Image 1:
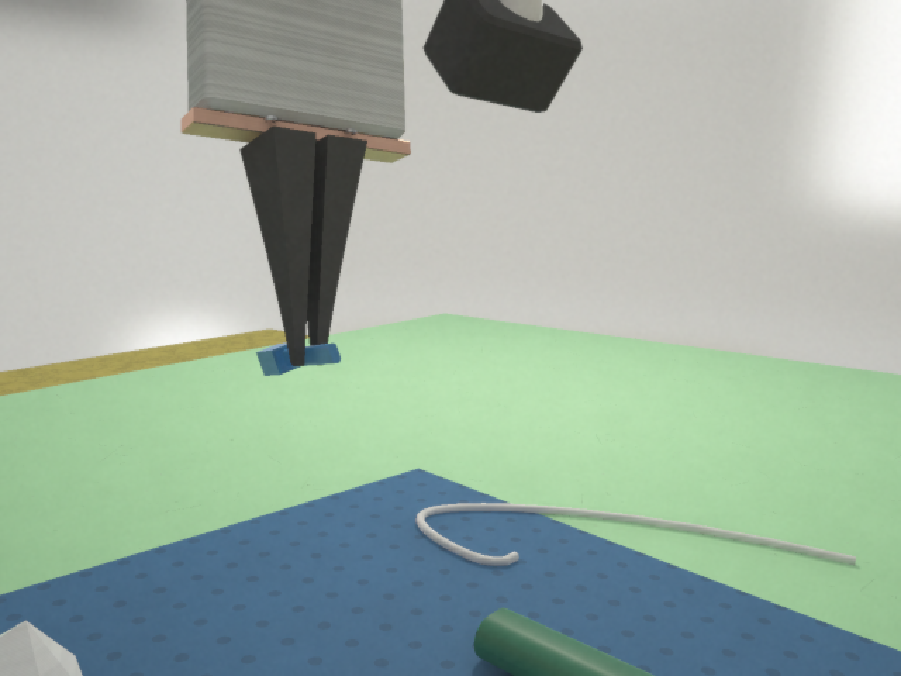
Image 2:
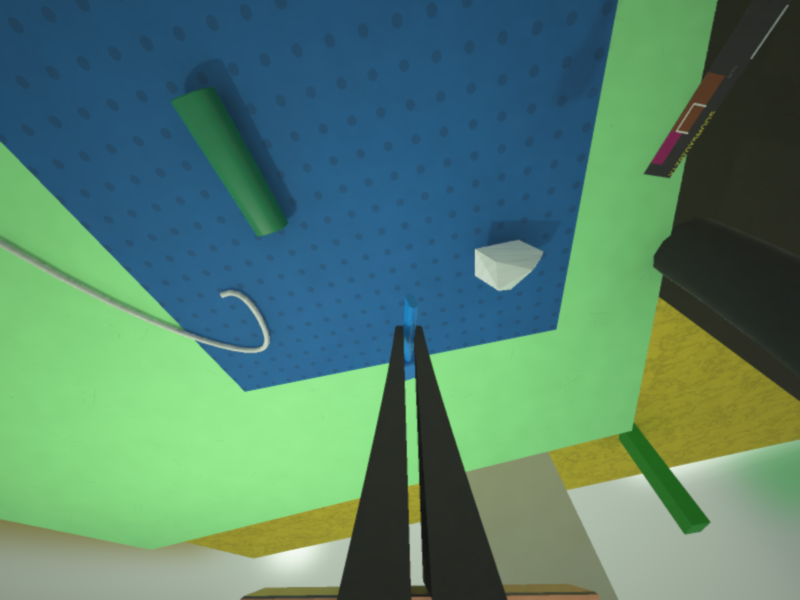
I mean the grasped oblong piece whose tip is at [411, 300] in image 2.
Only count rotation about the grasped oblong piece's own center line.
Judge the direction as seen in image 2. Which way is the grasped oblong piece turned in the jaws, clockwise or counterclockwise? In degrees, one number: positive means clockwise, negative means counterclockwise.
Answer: -19
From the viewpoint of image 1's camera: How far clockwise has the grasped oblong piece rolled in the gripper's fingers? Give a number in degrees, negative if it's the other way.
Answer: -19
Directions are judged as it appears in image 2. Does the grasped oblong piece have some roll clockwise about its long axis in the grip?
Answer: No
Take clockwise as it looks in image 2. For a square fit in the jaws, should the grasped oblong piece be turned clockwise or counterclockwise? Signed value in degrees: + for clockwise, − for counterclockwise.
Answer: 19
